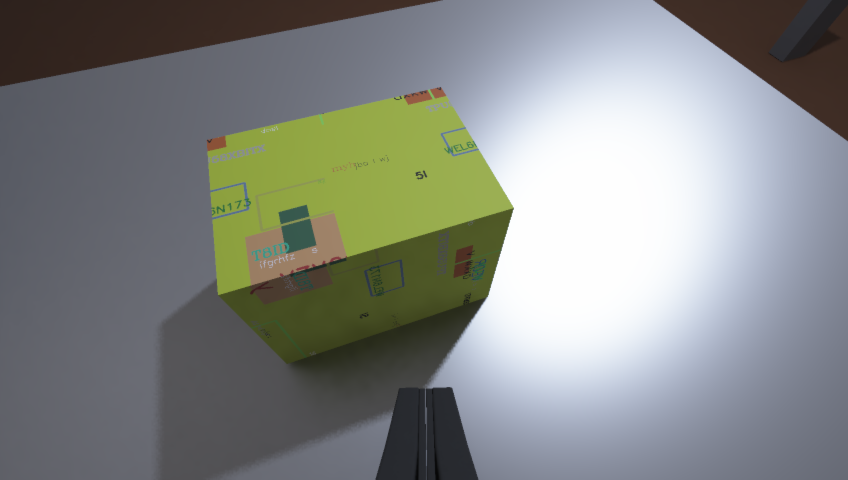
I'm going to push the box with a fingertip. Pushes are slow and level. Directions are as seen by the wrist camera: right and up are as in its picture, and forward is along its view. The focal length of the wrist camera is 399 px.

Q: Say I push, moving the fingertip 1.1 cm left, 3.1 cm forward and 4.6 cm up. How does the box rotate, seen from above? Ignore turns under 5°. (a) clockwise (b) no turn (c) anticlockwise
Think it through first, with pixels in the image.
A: The push goes from (426, 423) to (396, 257).
In the image, it goes mostly up.
The center of mass is at (363, 227).
The push's line passes right of the center of mass.
Pushing up, right of the center of mass, turns it counterclockwise.
Answer: c

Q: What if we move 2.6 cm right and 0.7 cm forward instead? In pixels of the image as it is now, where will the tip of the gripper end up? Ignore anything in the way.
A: (512, 412)

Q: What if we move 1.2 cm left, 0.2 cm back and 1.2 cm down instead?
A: (384, 466)

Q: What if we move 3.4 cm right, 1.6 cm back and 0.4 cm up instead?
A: (564, 436)

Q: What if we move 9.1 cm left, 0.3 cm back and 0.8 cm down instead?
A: (101, 456)
